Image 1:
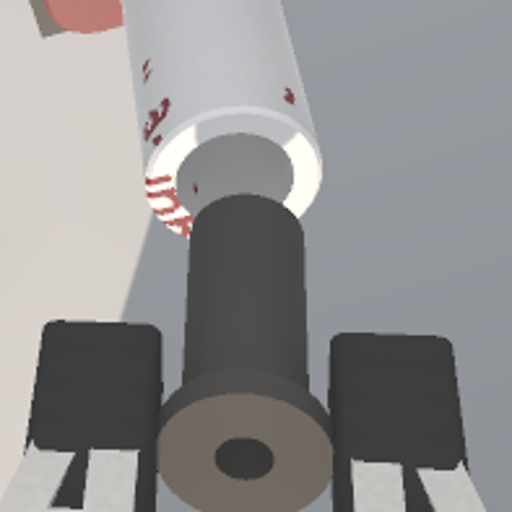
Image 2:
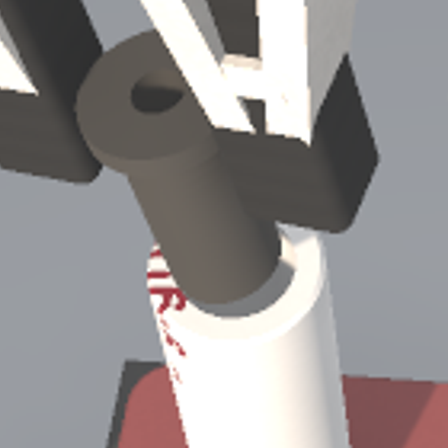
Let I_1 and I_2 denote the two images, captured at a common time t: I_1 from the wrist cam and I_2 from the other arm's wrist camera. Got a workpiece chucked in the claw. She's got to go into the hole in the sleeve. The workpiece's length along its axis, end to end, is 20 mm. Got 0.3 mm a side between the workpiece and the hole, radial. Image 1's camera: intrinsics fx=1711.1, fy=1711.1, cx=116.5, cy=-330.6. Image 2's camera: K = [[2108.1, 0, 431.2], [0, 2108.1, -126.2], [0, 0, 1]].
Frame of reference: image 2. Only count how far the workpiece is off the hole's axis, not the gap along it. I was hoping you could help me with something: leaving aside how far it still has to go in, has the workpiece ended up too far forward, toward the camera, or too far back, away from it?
forward

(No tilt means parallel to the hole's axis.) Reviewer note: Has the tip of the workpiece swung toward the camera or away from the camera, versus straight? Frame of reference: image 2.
The tip has swung 5.3° toward the camera.

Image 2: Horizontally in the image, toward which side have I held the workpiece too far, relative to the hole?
The left.

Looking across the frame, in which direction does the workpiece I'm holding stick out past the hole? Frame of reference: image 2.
To the left.

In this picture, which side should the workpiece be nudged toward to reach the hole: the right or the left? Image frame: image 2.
It should be nudged toward the right.

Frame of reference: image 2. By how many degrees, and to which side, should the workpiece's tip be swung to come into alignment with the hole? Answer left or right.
7.0 degrees, left

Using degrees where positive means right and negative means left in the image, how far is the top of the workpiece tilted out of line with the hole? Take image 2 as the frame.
-7.0°

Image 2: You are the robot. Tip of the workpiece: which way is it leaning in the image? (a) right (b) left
a
